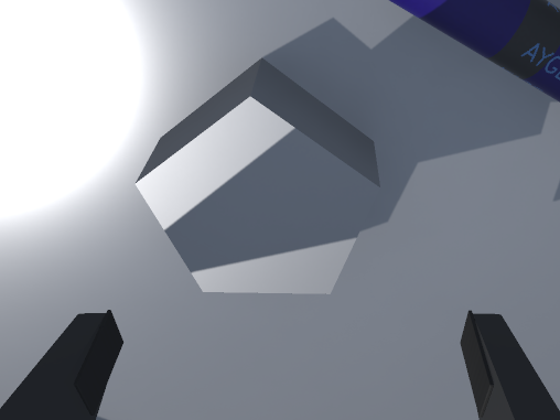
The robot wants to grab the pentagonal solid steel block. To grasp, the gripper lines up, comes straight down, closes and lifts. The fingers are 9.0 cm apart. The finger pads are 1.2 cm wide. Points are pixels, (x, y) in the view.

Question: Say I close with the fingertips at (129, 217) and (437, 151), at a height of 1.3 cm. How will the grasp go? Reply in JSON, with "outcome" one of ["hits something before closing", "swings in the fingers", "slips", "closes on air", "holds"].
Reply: {"outcome": "holds"}
